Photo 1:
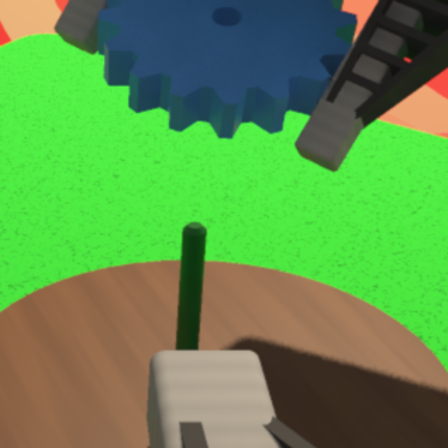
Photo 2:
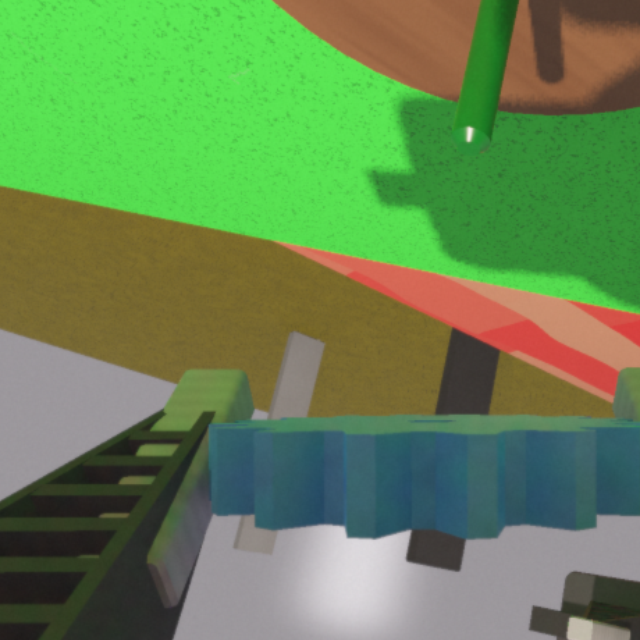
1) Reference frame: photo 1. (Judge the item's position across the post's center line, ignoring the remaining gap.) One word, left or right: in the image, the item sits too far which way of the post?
right
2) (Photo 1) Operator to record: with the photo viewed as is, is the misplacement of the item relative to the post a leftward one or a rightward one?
Rightward
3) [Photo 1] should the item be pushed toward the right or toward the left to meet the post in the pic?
toward the left
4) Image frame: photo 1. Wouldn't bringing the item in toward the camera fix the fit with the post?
Yes
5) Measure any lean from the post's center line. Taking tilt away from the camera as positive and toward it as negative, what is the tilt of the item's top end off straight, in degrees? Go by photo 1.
-18°
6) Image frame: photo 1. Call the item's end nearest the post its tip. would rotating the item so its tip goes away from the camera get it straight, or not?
no
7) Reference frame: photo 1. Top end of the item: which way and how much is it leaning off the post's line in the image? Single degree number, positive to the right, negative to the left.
2°
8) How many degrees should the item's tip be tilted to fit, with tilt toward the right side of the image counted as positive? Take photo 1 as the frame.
2°
